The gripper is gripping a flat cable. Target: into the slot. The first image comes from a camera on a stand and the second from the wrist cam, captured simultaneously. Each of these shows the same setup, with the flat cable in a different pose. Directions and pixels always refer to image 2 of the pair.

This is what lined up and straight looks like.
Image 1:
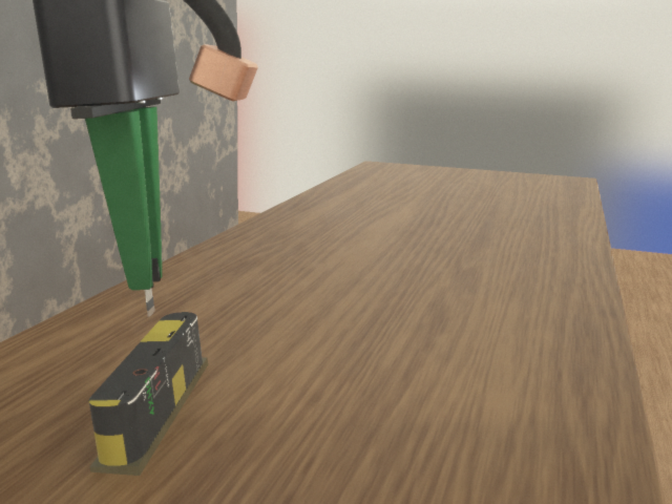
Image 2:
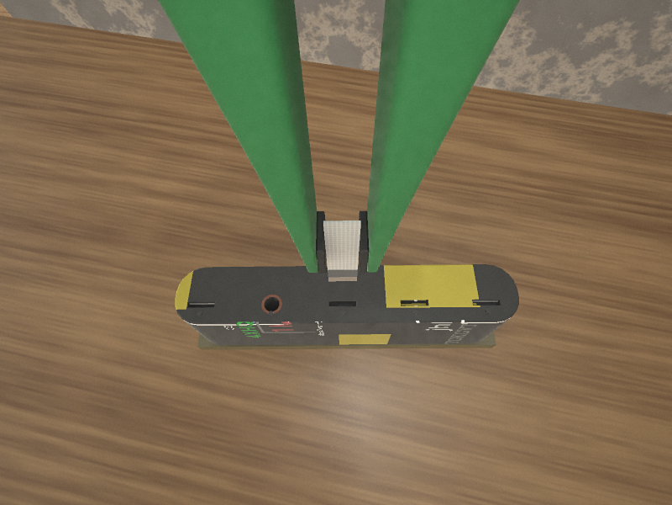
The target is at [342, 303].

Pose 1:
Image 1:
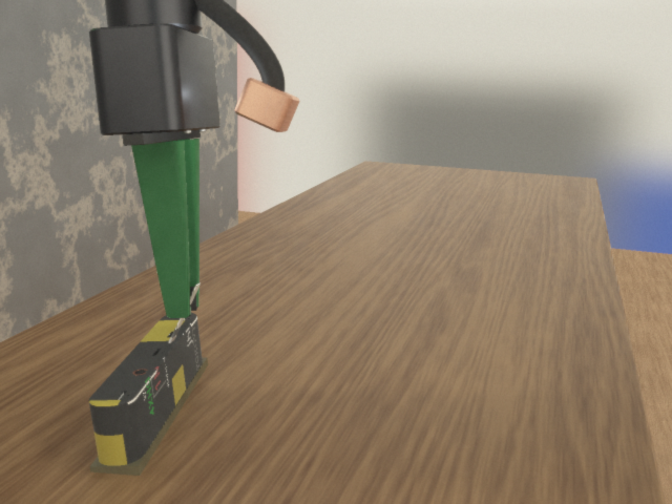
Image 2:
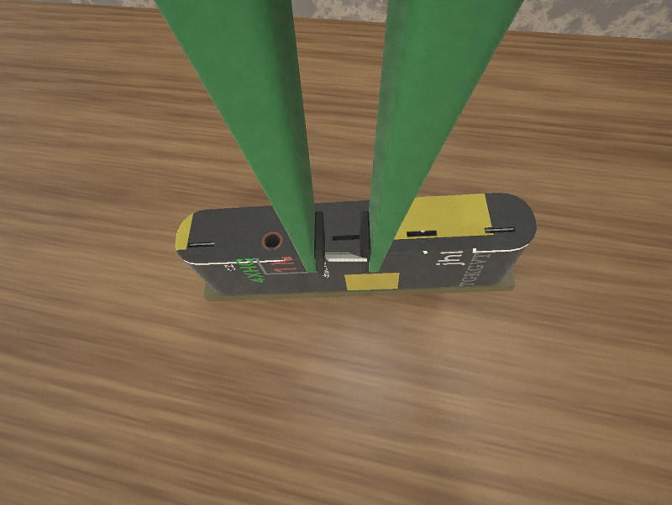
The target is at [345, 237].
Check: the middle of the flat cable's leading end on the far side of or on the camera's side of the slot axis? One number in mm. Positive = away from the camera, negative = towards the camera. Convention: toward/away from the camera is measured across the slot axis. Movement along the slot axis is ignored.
-11.7

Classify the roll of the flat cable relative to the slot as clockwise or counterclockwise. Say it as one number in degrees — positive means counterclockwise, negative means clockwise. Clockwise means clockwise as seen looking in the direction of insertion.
0

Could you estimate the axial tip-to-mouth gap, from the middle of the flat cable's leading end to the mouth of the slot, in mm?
8.9

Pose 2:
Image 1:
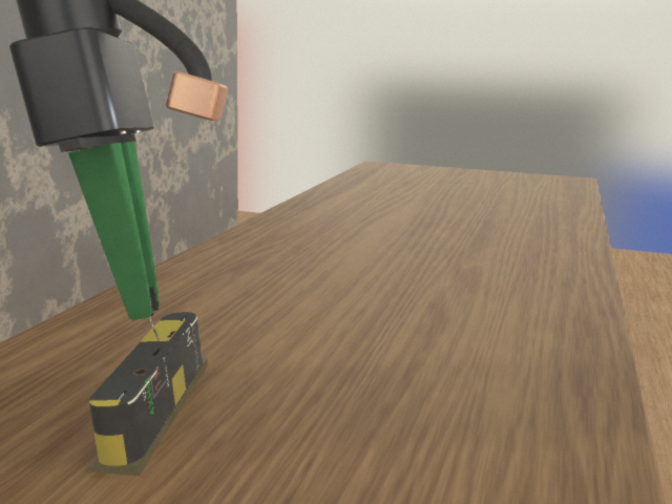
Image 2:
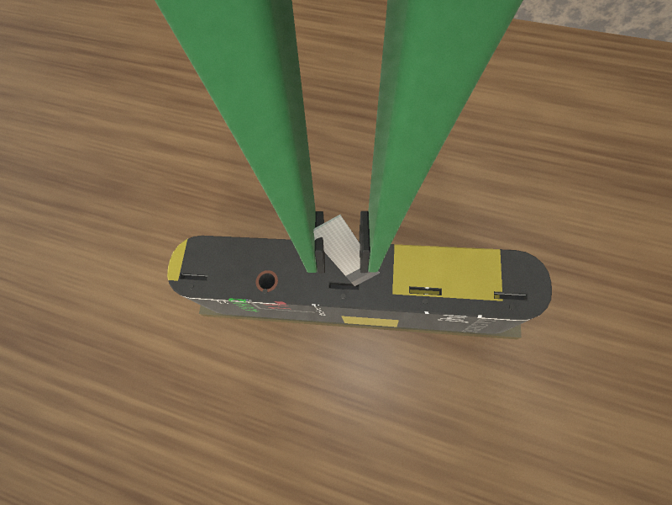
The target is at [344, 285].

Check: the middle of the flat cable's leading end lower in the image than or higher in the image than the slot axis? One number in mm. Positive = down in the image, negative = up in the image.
-0.9

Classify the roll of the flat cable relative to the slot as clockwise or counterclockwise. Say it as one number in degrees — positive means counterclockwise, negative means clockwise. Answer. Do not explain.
28

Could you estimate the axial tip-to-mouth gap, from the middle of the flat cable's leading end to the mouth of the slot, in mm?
6.9
